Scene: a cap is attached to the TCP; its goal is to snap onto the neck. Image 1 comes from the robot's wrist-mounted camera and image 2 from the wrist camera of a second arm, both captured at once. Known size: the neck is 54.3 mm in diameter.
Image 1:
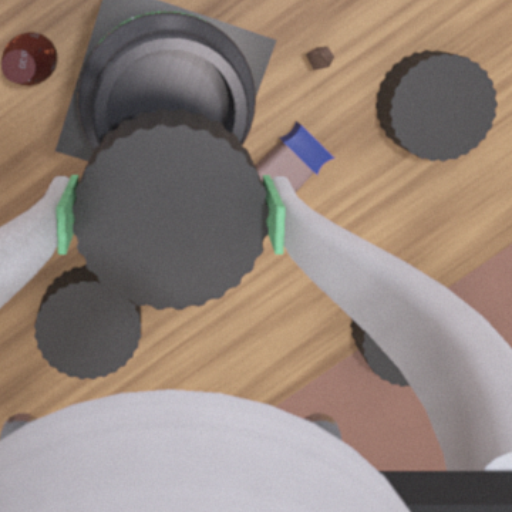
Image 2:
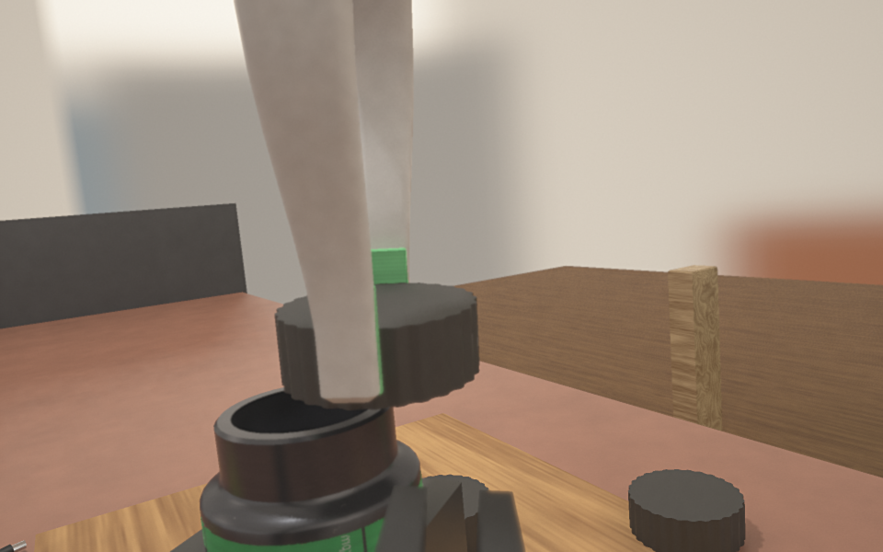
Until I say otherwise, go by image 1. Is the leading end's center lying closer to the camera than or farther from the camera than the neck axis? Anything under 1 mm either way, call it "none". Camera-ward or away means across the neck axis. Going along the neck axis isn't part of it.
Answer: farther
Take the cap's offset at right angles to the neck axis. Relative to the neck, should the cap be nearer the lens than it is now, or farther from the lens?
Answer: Nearer
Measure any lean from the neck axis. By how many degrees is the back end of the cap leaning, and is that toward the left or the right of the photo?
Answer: 4°, toward the left.
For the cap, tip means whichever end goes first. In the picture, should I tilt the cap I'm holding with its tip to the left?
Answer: Yes
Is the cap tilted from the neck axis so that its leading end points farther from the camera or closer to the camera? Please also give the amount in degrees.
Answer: closer, 1°
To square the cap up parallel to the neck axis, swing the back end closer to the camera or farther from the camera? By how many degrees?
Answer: closer, 1°
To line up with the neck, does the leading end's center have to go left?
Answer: no
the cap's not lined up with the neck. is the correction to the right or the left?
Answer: to the right
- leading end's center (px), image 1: (170, 195)
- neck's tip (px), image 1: (171, 114)
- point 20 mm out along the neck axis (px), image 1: (175, 127)
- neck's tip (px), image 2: (305, 406)
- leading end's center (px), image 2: (382, 370)
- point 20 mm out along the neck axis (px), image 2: (297, 343)
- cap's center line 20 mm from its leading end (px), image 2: (377, 306)
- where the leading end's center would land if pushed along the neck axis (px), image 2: (385, 402)
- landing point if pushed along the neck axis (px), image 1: (168, 185)
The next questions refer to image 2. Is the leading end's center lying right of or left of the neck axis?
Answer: right
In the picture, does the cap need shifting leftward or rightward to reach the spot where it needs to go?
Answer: It needs shifting leftward.
